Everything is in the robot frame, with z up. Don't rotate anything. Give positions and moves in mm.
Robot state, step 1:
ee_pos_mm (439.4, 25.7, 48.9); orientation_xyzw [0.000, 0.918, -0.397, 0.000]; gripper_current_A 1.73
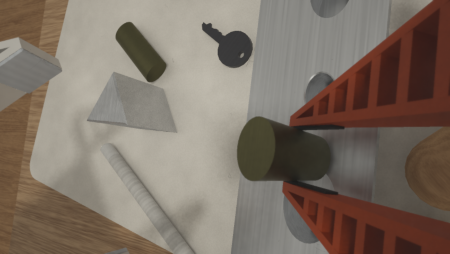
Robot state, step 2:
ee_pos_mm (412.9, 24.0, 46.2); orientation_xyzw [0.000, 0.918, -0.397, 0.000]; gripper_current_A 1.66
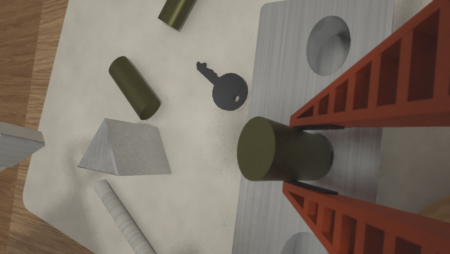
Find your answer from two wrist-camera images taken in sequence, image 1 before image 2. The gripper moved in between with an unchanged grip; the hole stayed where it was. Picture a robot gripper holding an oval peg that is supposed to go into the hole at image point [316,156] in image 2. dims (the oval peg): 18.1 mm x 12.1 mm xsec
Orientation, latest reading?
[0.000, 0.918, -0.397, 0.000]
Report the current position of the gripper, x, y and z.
(412.9, 24.0, 46.2)
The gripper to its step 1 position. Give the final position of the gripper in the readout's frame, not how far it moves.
(439.4, 25.7, 48.9)
